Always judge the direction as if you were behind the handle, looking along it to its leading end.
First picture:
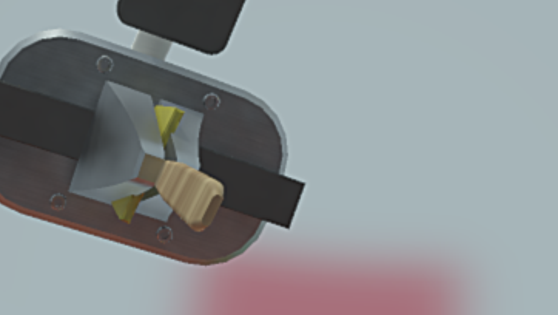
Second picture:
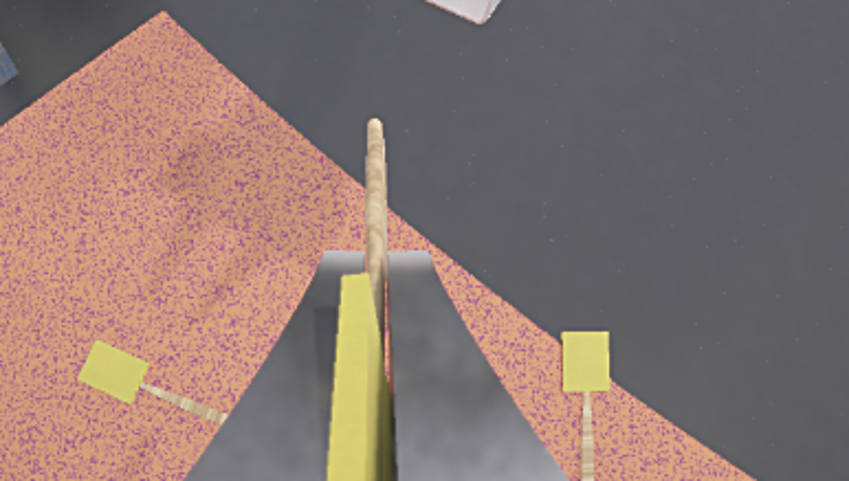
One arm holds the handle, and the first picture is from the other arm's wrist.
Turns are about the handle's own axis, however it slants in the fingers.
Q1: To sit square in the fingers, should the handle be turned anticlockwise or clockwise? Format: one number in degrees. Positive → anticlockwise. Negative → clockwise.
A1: -8
